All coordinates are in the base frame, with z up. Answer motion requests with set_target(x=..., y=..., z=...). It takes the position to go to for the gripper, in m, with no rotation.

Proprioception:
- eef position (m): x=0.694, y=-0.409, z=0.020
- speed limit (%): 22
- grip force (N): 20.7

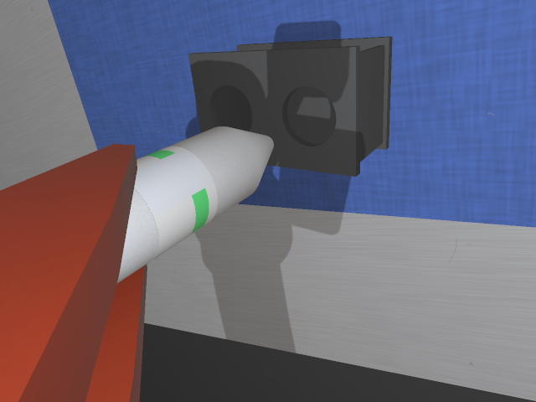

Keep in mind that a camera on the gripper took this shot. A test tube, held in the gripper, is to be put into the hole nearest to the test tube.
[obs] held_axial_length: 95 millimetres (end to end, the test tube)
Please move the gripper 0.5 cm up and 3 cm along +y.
set_target(x=0.694, y=-0.379, z=0.025)
